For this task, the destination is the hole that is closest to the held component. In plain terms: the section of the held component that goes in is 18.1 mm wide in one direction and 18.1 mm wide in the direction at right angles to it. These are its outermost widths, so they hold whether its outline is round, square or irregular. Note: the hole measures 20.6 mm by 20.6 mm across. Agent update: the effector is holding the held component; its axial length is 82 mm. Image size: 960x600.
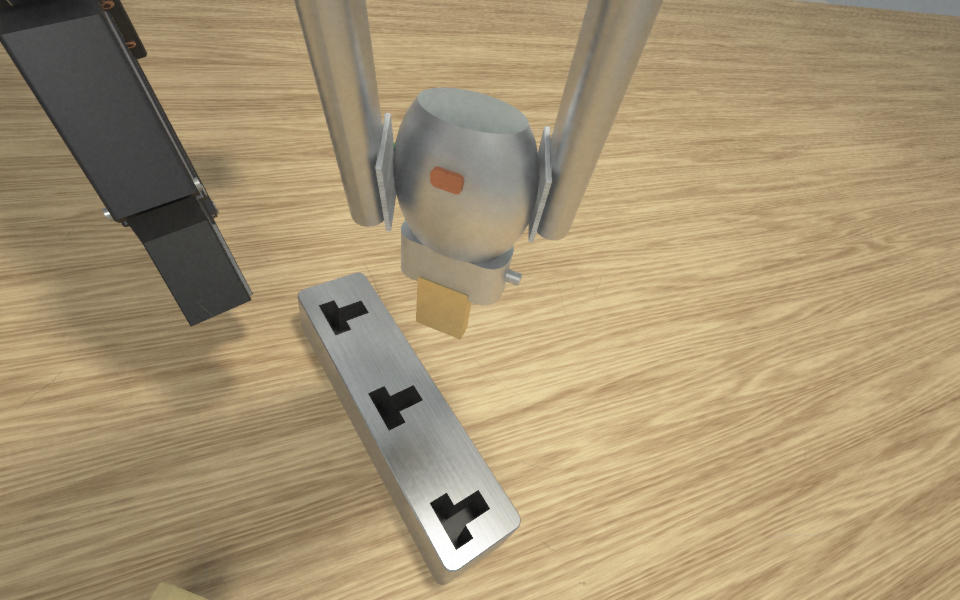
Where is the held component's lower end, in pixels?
(448, 314)
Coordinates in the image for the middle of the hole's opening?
(398, 401)
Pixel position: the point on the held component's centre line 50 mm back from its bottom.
(460, 210)
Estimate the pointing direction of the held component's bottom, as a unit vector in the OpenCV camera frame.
[-0.12, 0.65, 0.75]
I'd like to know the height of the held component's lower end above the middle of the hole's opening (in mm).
61 mm
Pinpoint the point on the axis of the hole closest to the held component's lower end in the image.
(411, 324)
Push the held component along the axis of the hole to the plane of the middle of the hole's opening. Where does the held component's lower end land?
(428, 392)
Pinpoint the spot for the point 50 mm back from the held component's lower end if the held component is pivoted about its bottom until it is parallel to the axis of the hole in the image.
(473, 215)
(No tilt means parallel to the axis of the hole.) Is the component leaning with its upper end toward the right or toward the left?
Its upper end is leaning toward the left.
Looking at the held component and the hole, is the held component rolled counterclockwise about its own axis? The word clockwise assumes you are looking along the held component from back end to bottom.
Yes
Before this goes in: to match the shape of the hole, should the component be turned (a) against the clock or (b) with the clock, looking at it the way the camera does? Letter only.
b
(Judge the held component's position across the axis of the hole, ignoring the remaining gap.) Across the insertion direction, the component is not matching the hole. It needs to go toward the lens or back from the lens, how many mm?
Toward the lens, 8 mm.
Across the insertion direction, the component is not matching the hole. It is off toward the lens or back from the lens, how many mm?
Back from the lens, 8 mm.
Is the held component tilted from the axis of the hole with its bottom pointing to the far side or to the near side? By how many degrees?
Near side, 1 degree
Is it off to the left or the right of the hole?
right
